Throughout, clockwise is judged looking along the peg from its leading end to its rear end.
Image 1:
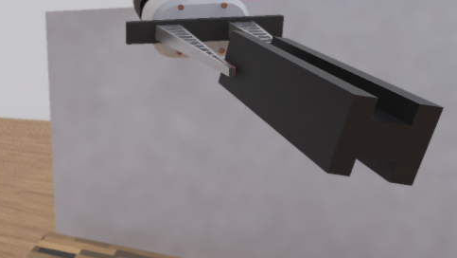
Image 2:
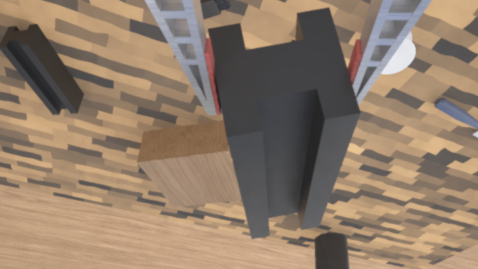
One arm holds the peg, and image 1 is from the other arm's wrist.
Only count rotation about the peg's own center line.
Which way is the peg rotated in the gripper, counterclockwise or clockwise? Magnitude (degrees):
clockwise, 11°

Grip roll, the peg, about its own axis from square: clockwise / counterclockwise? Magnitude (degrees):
clockwise, 11°
